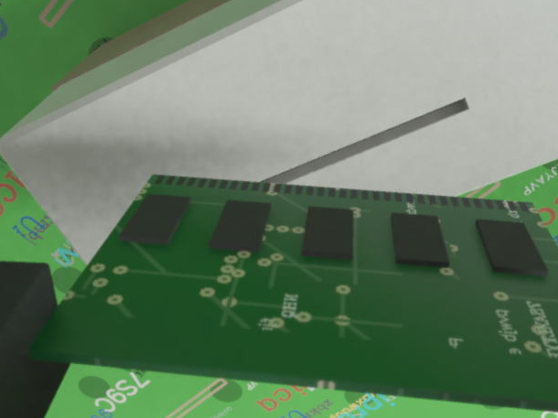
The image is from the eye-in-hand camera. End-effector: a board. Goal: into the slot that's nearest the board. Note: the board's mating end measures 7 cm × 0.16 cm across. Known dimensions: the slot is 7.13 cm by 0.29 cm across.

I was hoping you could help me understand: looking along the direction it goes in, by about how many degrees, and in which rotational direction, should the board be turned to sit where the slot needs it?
27° counterclockwise

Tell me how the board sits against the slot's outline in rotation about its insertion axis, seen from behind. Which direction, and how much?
Clockwise, 27 degrees

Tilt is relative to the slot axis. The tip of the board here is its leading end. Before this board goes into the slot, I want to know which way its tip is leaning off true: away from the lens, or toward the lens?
Away from the lens

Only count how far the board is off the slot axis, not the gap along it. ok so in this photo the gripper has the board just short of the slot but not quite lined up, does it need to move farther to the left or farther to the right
farther to the left

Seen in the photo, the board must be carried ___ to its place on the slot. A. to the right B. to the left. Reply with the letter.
B

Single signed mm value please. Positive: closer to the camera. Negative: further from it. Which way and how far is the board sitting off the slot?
8.1

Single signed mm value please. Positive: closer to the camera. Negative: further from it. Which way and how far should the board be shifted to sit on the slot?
-8.1

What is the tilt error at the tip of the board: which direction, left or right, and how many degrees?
Right, 4°

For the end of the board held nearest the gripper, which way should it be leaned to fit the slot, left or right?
right
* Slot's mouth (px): (319, 163)
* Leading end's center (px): (337, 191)
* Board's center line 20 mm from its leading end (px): (334, 248)
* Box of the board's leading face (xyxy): [160, 174, 523, 208]
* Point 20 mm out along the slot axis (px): (320, 206)
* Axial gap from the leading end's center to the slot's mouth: 28.9 mm
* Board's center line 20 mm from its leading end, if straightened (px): (342, 252)
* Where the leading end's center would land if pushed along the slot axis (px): (331, 130)
